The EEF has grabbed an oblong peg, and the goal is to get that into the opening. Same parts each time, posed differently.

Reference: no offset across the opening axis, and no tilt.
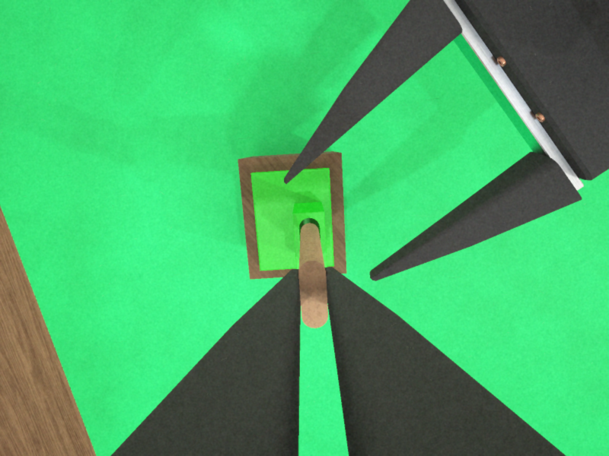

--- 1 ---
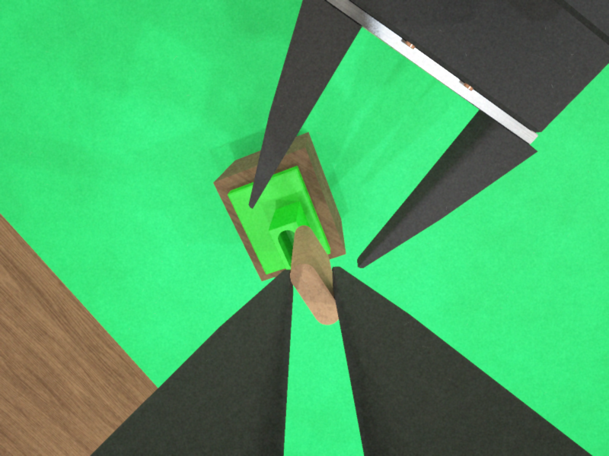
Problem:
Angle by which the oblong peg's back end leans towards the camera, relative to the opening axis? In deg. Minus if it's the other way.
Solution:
10

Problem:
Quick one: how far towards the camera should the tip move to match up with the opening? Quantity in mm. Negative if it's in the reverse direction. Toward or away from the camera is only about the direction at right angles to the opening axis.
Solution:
-15.1

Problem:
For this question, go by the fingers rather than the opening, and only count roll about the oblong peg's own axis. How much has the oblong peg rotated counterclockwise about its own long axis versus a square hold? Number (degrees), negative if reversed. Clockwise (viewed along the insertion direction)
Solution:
29

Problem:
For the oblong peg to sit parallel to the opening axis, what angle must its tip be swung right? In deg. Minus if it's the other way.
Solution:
1
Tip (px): (312, 246)
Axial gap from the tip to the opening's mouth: 22.7 mm

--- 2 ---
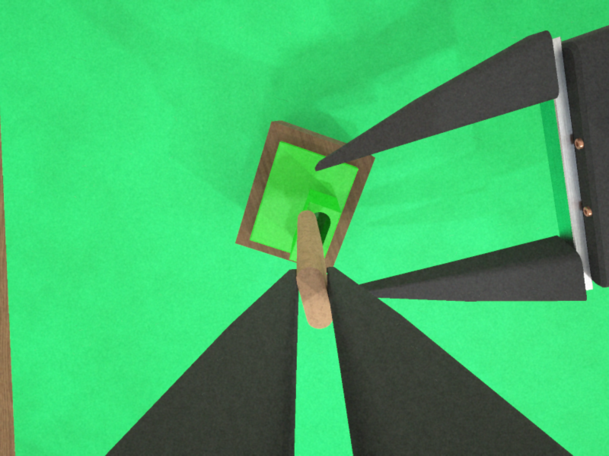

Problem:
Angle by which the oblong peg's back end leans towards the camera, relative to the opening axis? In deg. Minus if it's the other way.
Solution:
-4

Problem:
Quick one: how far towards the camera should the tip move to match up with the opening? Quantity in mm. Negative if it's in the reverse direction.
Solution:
-2.6

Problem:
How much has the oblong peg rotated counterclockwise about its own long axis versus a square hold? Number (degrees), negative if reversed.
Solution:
10

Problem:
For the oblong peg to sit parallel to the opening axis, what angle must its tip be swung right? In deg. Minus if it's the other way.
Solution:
2
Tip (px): (310, 233)
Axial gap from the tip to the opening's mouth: 2.1 mm

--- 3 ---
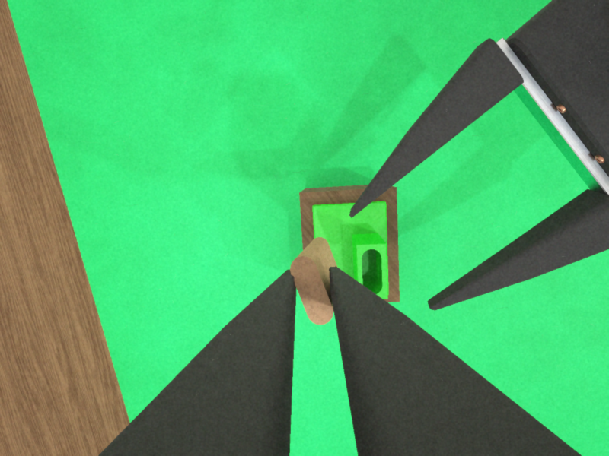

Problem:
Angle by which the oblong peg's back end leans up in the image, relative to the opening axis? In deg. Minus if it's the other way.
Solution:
4

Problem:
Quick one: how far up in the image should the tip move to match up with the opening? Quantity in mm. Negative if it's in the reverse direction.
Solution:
-13.5

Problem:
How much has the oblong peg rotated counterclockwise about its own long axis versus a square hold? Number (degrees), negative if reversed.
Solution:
18

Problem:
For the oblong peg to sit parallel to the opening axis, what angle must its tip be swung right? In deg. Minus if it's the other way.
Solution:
-4
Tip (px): (325, 260)
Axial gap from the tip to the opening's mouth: 24.5 mm

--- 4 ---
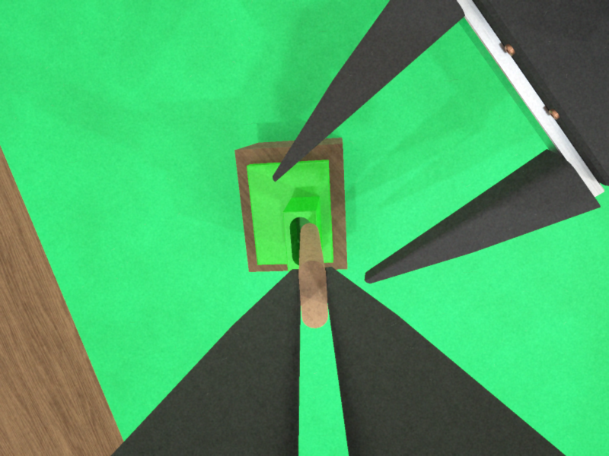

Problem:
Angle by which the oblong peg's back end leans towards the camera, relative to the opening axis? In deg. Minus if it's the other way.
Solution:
5

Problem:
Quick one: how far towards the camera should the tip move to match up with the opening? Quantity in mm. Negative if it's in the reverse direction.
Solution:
1.0

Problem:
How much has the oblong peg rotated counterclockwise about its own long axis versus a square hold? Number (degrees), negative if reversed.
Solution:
0

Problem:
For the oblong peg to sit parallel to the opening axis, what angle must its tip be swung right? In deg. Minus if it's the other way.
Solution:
4
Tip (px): (310, 247)
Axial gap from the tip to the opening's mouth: 1.4 mm

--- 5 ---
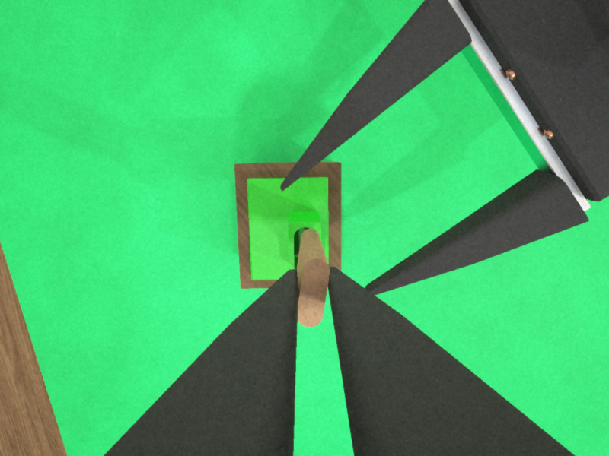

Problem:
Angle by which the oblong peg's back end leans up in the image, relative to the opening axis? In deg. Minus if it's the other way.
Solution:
1

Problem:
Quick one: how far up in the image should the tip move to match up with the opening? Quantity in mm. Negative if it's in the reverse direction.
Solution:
-0.5

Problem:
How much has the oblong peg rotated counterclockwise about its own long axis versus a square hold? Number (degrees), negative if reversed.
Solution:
-12

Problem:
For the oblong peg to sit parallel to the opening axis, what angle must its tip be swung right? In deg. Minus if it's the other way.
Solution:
1
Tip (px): (308, 252)

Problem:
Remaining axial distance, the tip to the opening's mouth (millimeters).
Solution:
Can't tell exactly from nearly end-on: probably 0 to 9 mm. A look from the side would help.

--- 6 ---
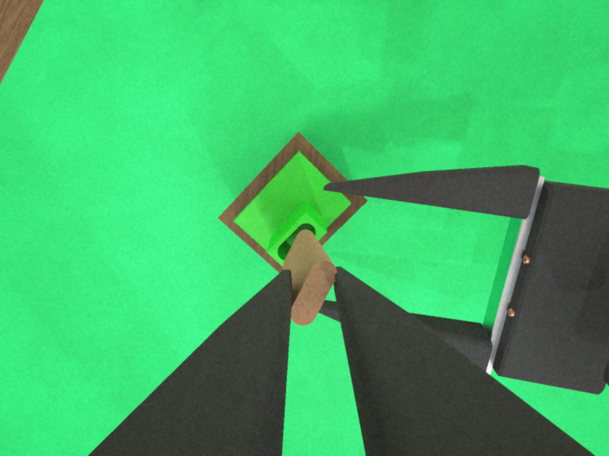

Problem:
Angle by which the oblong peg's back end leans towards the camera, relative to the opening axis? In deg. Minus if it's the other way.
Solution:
5

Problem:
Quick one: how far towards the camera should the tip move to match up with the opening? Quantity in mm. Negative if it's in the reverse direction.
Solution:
-1.6

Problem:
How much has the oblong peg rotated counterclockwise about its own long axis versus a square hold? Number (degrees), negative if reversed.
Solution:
-30

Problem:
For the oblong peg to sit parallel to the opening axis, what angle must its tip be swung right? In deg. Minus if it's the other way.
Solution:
5
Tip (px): (298, 252)
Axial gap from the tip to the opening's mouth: 26.2 mm

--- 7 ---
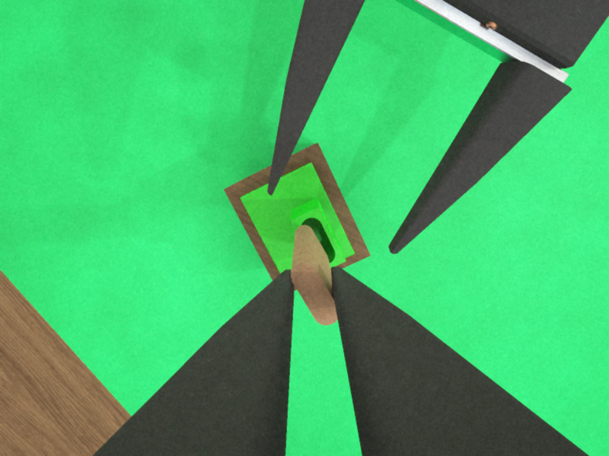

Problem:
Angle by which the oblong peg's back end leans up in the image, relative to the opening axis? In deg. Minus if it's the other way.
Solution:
0

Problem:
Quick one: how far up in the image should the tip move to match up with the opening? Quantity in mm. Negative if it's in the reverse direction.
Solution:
2.1

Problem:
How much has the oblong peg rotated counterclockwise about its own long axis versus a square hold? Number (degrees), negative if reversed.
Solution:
26

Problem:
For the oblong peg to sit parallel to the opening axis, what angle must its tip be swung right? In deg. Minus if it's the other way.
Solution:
0
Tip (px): (311, 246)

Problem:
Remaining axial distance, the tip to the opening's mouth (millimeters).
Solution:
Can't tell exactly from nearly end-on: probably 0 to 13 mm. A look from the side would help.
